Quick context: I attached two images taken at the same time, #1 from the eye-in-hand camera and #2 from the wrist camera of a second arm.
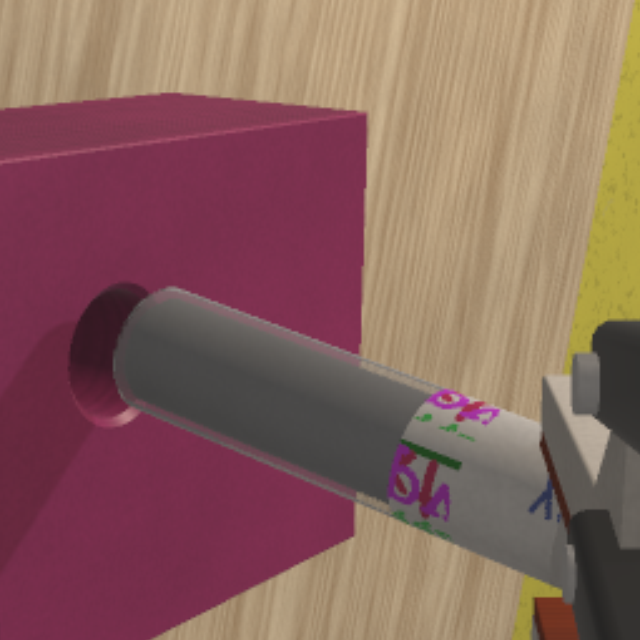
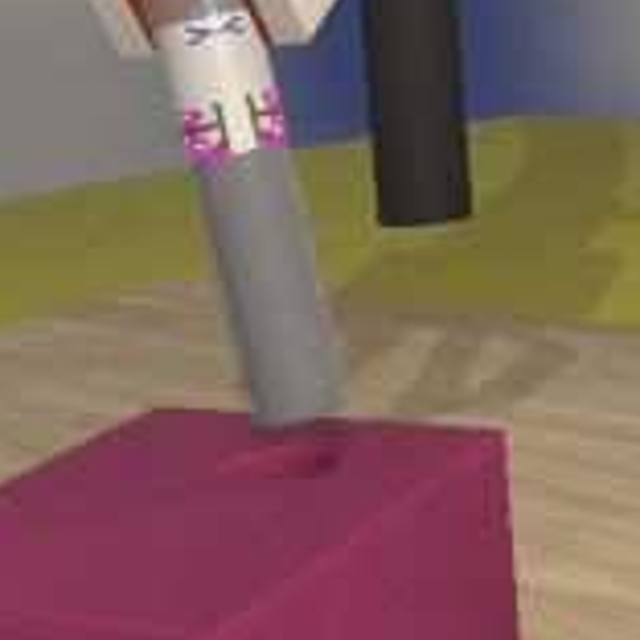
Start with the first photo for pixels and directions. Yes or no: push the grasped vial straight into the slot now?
No. Tilt the grasped vial's tail end 8° toward the top of the picture and 3° nearer to the camera, pivoting on its tip. Move the grasped vial 2 mm toward the bottom of the picture and 3 mm further from the camera. Then push it straight in.
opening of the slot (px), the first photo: (119, 355)
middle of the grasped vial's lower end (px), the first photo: (151, 346)
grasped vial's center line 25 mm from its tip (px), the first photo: (317, 412)
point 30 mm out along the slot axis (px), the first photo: (313, 396)
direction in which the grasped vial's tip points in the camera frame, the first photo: [-0.82, -0.34, 0.46]
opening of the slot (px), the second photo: (282, 463)
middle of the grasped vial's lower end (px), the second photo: (301, 412)
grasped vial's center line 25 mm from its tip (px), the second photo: (260, 251)
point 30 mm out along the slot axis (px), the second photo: (259, 268)
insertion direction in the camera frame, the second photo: [0.08, 0.94, 0.32]
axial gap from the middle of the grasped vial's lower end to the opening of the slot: 7 mm
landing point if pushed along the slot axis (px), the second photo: (307, 459)
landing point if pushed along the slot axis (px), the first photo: (105, 336)

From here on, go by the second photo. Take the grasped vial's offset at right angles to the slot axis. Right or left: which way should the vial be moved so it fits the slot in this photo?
left

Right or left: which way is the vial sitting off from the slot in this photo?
right

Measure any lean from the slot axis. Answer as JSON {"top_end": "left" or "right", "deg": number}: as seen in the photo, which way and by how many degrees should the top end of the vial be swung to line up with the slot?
{"top_end": "right", "deg": 8}

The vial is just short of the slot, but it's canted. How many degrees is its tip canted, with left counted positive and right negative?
-8°
